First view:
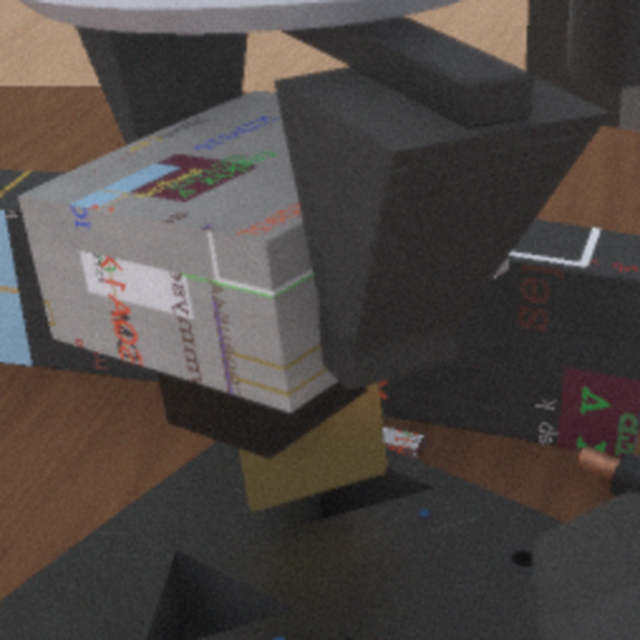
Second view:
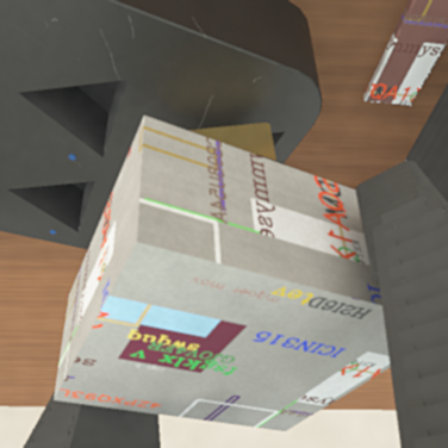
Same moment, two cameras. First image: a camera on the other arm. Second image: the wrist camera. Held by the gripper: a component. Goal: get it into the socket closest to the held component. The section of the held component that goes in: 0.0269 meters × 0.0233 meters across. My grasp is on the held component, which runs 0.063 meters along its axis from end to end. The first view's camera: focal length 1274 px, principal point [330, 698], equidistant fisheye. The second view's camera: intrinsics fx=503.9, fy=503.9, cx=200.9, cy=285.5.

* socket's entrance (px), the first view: [352, 483]
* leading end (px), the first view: [306, 473]
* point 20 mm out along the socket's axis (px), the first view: [350, 395]
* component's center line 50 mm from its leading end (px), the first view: [270, 226]
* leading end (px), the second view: [218, 150]
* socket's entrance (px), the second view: [235, 158]
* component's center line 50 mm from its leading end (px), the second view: [230, 308]
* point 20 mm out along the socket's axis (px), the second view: [237, 214]
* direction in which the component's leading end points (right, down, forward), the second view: [-0.03, -0.81, 0.58]
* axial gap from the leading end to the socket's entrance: 4.6 mm
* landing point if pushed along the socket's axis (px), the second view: [217, 138]
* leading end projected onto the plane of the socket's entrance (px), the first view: [307, 493]
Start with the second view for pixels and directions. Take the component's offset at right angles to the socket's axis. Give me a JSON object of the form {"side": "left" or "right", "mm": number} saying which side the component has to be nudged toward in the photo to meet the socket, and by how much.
{"side": "right", "mm": 4.6}
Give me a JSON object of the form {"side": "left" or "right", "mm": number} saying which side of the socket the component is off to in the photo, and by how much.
{"side": "left", "mm": 4.6}
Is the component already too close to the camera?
Yes
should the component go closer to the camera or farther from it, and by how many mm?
farther from the camera, 7.9 mm
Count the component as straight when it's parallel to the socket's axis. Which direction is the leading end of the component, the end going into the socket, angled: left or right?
left
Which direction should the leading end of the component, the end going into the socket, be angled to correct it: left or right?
right
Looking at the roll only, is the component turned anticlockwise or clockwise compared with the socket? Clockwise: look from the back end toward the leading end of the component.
clockwise
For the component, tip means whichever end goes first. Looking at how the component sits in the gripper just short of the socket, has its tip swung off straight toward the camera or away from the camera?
Its tip has swung 5° away from the camera.
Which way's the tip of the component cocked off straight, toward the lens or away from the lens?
Away
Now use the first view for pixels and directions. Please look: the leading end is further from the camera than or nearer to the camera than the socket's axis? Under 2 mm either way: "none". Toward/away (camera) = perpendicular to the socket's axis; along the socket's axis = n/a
nearer
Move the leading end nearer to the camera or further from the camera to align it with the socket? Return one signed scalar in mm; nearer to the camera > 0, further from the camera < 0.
-2.8
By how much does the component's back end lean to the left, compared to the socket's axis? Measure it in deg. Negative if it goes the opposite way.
5
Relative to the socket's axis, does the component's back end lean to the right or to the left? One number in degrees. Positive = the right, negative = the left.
-5
